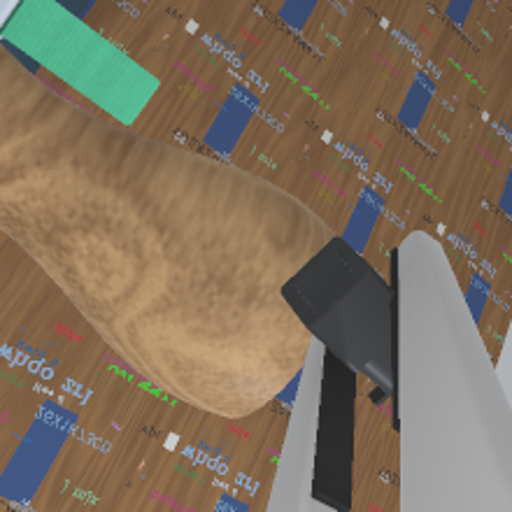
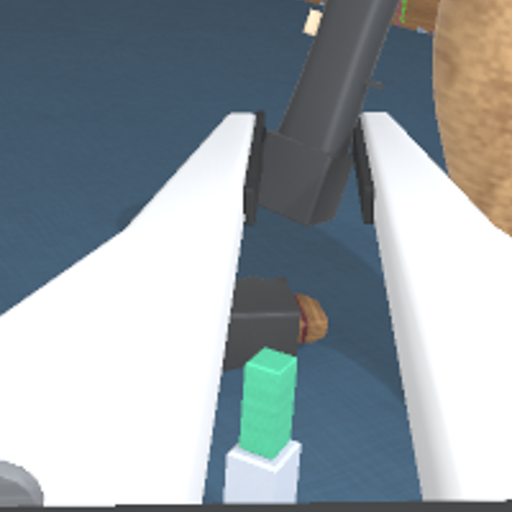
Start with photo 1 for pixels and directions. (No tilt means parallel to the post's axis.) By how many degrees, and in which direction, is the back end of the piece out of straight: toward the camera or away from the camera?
13°, away from the camera

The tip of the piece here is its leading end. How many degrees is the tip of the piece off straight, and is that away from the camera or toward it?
13°, toward the camera

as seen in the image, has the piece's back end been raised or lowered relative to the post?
it's been lowered.

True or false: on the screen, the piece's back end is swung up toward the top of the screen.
False

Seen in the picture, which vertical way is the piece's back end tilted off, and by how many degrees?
Down, 9°

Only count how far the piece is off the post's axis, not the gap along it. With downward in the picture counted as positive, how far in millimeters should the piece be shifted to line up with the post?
-5.0 mm

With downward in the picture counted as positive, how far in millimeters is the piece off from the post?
+5.0 mm

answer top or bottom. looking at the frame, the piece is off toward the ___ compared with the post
bottom

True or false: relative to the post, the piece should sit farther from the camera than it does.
True

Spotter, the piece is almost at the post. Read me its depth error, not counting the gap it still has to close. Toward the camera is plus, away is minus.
+7.3 mm
